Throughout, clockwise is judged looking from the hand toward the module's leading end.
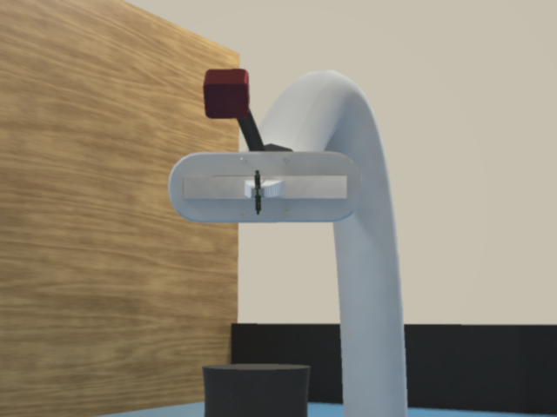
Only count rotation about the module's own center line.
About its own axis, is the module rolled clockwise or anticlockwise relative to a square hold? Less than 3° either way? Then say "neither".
neither
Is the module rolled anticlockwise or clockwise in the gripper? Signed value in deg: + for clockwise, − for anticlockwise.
1
